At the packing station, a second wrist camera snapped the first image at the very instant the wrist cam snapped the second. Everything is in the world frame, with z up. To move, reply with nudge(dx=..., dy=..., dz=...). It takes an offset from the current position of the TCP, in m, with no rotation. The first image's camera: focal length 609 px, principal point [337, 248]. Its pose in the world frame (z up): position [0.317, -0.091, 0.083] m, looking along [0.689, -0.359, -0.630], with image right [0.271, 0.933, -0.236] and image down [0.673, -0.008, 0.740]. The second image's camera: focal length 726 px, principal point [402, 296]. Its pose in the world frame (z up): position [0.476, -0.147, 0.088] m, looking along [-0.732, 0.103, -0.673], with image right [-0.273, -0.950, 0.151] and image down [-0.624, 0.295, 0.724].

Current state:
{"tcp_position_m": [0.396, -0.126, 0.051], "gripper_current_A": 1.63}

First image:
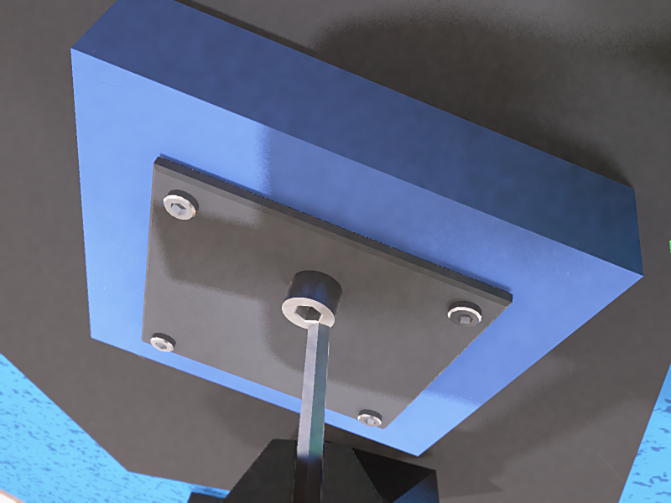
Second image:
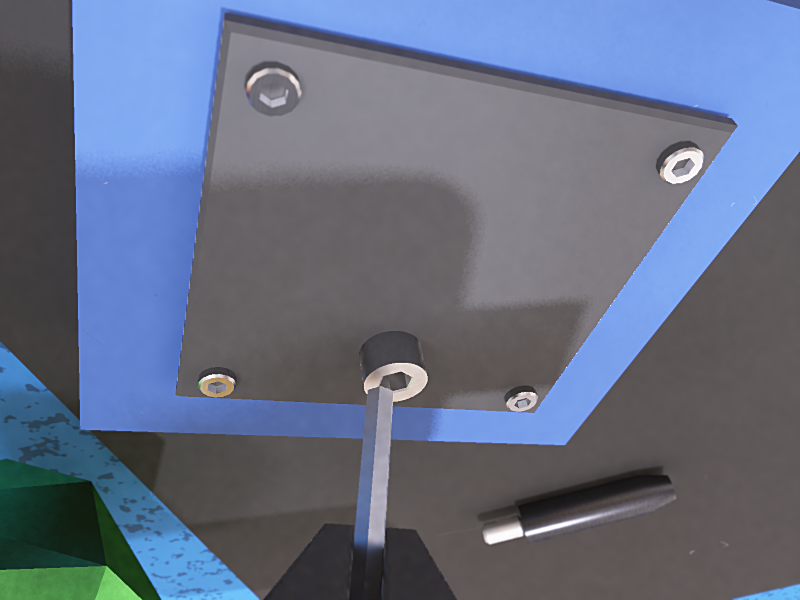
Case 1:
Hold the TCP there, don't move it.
nudge(dx=0.000, dy=0.000, dz=0.000)
